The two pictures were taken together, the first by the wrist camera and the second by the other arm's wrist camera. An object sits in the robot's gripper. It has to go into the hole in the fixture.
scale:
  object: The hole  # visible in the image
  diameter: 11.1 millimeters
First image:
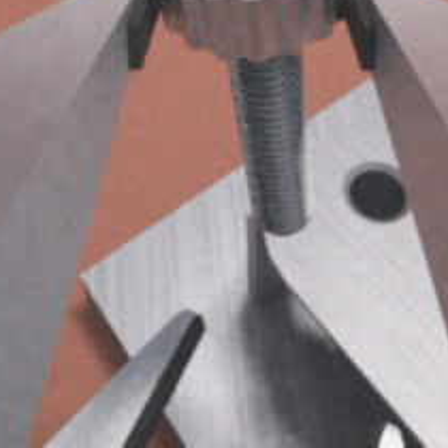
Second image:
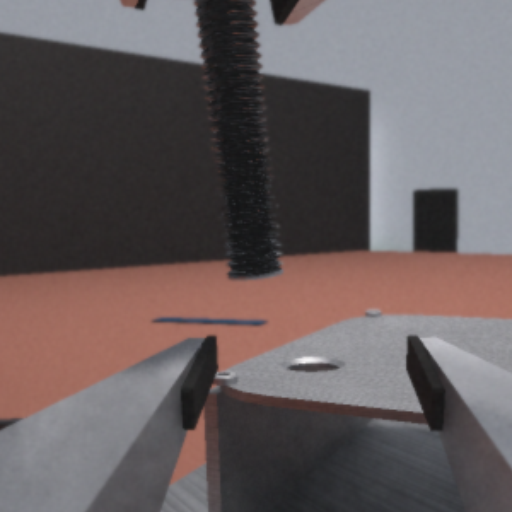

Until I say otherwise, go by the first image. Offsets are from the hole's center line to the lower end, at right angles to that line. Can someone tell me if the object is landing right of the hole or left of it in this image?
It's landing left of it.
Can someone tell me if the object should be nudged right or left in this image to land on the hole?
It should be nudged right.
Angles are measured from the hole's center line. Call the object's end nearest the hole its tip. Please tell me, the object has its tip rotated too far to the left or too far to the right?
Too far to the right.
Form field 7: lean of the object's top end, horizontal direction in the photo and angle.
Left, 5°
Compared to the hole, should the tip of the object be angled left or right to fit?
Left.
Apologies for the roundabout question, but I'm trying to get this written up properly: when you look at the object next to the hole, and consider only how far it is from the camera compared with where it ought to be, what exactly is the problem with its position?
It's too close to the camera
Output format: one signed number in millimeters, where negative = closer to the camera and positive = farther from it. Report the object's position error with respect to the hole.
-20
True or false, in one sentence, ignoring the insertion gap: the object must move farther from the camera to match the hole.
True, it must move farther from the camera.
